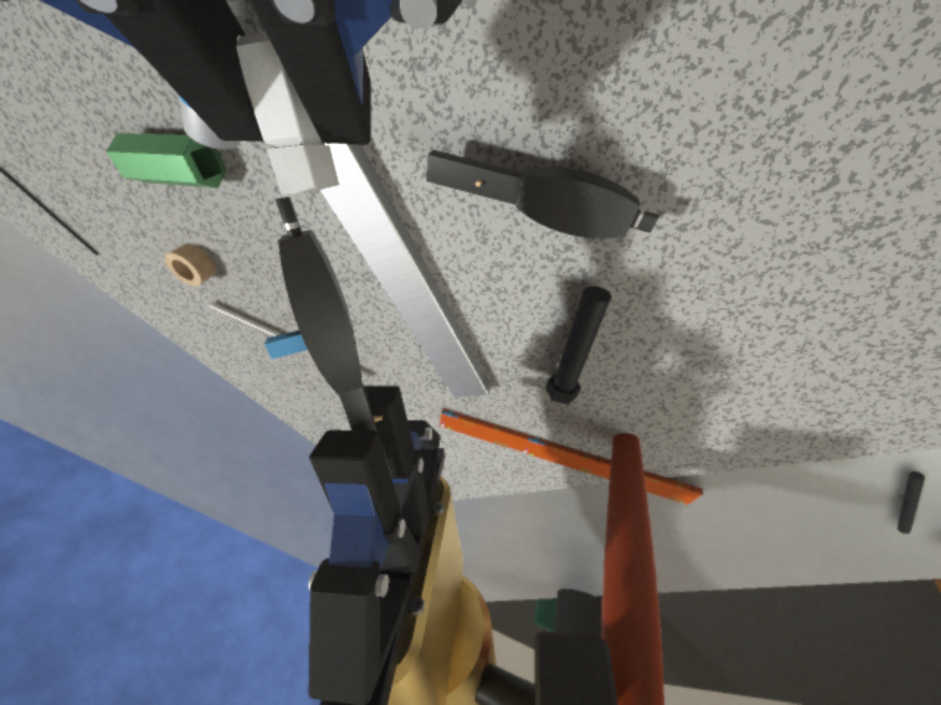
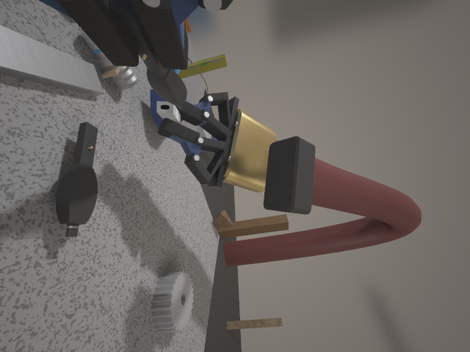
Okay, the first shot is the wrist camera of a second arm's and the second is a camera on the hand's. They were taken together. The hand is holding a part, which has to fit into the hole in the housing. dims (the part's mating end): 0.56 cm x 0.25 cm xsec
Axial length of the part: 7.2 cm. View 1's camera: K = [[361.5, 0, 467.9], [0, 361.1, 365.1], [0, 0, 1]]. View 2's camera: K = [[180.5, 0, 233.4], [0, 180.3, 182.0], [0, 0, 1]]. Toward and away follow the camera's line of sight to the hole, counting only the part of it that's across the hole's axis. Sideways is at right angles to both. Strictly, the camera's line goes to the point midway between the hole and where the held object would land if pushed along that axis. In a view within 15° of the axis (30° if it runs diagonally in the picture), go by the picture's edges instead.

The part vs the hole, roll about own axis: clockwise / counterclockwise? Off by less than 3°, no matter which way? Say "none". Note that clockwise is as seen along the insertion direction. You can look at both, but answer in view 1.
Clockwise
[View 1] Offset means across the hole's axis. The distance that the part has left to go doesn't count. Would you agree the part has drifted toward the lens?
Yes
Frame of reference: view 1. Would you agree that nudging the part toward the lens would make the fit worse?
Yes
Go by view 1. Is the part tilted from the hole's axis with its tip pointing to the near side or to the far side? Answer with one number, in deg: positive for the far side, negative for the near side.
2.8
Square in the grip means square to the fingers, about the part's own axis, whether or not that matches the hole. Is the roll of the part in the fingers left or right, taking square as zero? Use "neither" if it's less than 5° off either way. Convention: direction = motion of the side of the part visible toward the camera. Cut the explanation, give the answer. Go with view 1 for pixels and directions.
Right
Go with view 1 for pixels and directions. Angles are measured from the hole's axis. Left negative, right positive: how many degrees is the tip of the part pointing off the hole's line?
-1.8°
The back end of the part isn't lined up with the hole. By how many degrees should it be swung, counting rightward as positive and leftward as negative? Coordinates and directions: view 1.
-1.8°
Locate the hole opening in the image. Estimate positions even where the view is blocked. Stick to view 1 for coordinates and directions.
(312, 189)
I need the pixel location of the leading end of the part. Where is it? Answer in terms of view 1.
(282, 197)
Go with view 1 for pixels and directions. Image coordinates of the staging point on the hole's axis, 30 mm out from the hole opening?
(350, 320)
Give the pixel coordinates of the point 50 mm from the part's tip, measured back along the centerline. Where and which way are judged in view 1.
(358, 409)
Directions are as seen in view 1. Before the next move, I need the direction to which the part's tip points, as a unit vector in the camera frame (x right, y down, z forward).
[-0.14, -0.86, -0.48]
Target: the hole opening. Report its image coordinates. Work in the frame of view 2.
(165, 107)
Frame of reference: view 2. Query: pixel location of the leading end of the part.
(178, 105)
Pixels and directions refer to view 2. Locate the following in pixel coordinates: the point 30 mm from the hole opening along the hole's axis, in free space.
(146, 81)
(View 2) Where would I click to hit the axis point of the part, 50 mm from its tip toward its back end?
(152, 56)
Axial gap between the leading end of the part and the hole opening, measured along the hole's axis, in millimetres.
0.3 mm
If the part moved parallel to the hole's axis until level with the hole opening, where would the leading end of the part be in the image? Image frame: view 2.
(178, 105)
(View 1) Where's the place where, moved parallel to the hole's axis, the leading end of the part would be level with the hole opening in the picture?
(282, 196)
